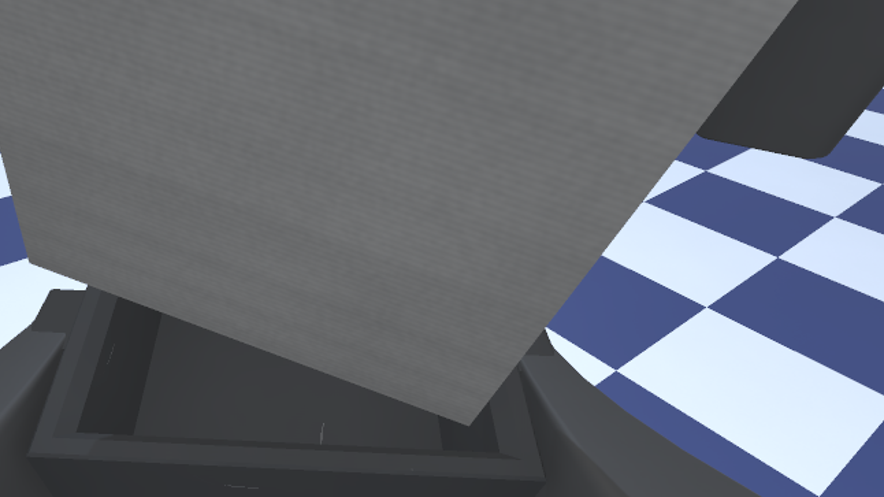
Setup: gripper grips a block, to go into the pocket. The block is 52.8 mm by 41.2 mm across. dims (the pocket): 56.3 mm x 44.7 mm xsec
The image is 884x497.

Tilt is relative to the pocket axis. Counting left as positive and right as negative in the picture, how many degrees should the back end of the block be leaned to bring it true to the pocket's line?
7°
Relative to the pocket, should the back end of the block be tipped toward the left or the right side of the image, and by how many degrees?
Toward the left side, 7 degrees
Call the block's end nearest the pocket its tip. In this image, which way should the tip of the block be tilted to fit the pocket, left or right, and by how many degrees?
Right, 7 degrees
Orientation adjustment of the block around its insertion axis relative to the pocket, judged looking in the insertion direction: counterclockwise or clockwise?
counterclockwise
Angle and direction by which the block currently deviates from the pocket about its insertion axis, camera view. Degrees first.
17° clockwise
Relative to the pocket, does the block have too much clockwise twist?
Yes.
